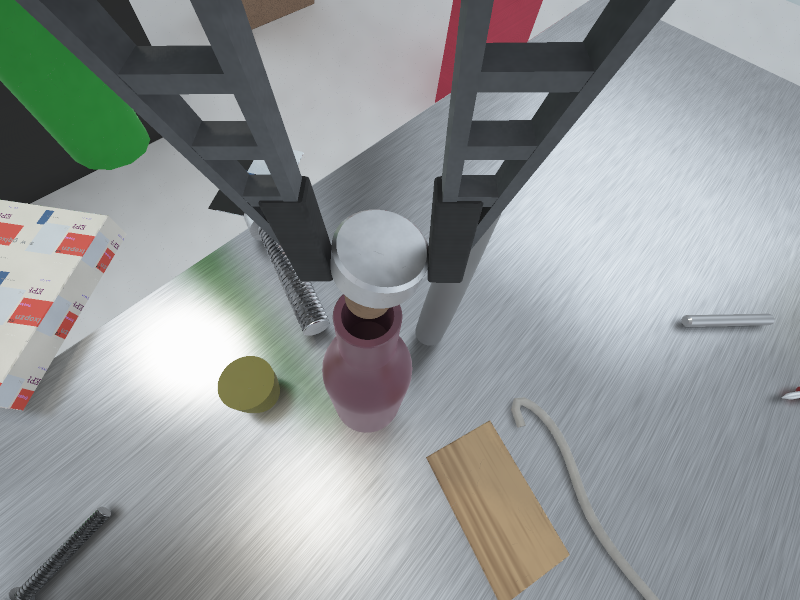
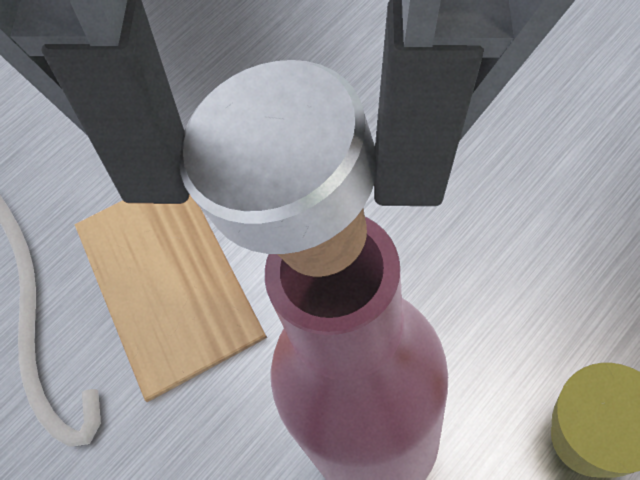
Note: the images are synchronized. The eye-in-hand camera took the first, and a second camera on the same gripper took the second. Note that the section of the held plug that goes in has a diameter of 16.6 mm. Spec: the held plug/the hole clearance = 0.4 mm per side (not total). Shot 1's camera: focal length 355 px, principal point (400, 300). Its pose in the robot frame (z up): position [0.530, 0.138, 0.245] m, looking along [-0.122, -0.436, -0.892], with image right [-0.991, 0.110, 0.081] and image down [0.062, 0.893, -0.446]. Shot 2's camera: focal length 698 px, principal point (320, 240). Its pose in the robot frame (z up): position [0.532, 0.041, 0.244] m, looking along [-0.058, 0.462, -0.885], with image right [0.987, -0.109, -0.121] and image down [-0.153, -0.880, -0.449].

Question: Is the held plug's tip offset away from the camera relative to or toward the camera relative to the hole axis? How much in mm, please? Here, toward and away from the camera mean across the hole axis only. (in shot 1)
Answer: 0.0 mm

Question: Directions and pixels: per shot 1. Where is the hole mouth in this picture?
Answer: (367, 314)

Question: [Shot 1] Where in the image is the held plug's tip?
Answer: (367, 297)

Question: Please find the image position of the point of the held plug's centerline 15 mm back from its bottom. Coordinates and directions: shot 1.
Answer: (375, 272)

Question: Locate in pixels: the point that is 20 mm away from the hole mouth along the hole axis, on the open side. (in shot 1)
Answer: (367, 285)

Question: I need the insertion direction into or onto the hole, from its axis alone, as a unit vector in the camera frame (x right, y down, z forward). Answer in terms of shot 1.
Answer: [-0.08, 0.45, 0.89]

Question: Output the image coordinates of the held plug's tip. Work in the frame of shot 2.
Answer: (322, 234)

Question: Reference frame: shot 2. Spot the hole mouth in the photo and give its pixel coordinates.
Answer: (331, 268)

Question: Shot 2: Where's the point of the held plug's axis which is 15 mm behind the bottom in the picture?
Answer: (294, 184)

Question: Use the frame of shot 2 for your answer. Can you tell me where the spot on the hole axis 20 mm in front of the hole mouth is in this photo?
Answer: (316, 210)

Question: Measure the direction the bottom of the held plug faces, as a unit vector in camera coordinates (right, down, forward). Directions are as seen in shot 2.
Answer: [0.25, 0.44, 0.86]

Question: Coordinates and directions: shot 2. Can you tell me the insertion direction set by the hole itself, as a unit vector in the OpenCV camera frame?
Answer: [0.12, 0.45, 0.89]

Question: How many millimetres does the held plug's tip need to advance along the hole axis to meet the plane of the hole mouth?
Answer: 12.4 mm

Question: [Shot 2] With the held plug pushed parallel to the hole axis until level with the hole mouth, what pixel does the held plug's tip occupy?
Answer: (331, 268)

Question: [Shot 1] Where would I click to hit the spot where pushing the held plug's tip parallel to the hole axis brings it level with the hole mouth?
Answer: (367, 314)

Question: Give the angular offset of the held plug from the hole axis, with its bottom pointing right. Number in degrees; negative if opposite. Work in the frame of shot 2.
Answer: 7.0

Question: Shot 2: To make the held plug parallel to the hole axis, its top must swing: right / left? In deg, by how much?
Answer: right, 7.0 deg
